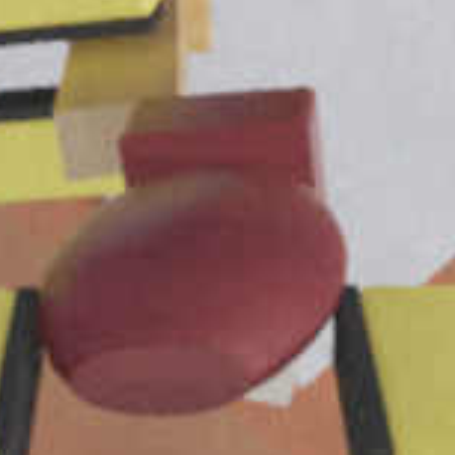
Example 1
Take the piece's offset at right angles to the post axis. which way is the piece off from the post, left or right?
right
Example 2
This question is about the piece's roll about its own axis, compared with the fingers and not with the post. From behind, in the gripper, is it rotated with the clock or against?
against
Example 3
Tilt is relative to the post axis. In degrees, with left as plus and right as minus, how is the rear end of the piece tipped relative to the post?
+9°
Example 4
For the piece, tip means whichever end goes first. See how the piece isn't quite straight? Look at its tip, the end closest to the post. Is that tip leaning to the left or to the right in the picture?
Right
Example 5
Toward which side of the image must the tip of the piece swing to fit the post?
Left
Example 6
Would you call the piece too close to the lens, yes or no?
No
